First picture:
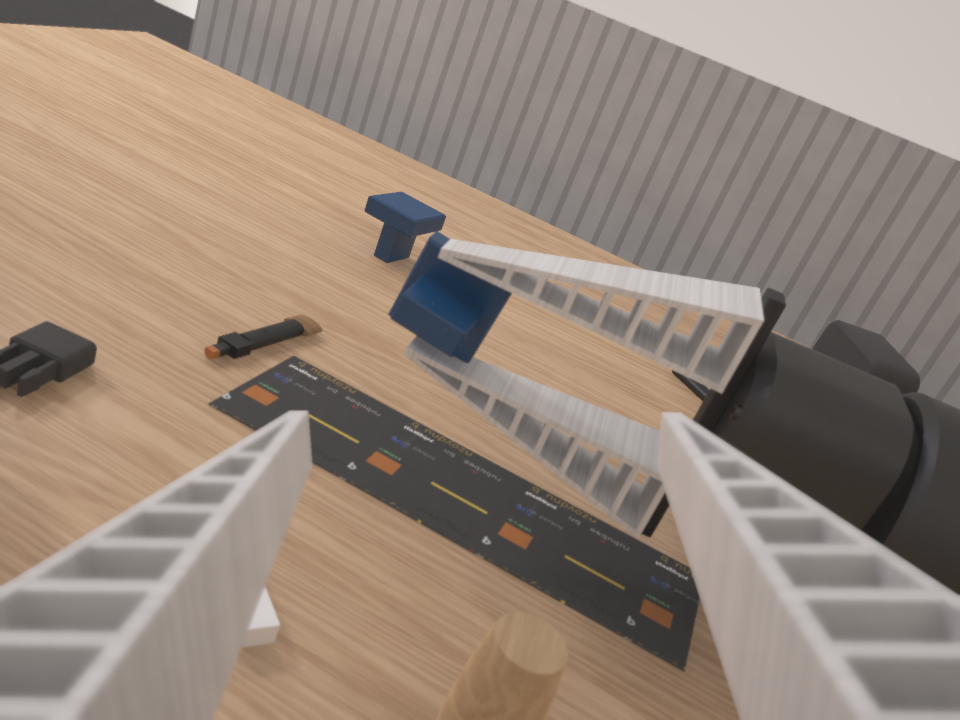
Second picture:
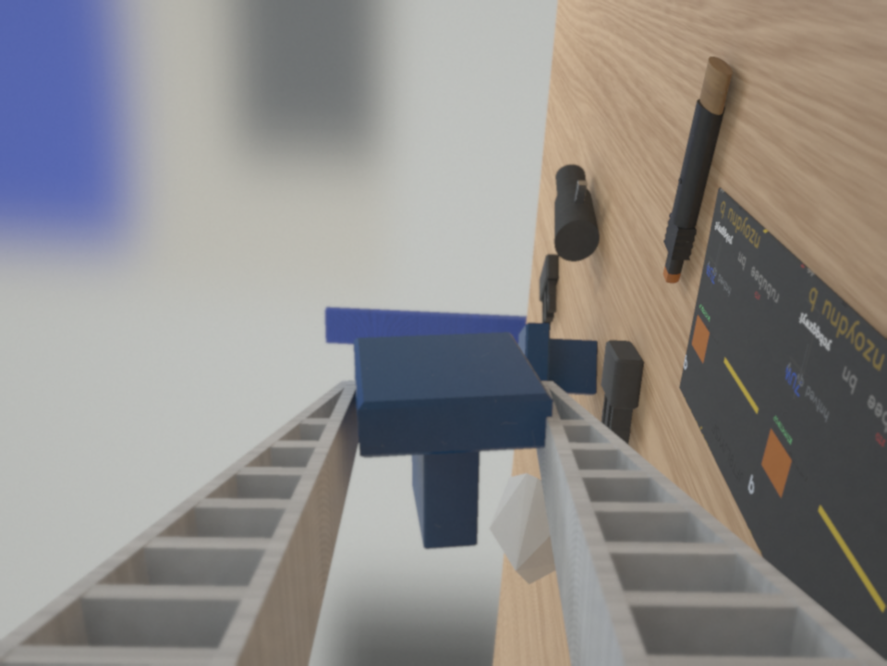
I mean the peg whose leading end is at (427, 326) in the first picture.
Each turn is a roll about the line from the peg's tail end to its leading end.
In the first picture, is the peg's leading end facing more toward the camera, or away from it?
Toward
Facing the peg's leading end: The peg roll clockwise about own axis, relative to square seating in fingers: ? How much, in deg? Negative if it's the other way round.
8.8
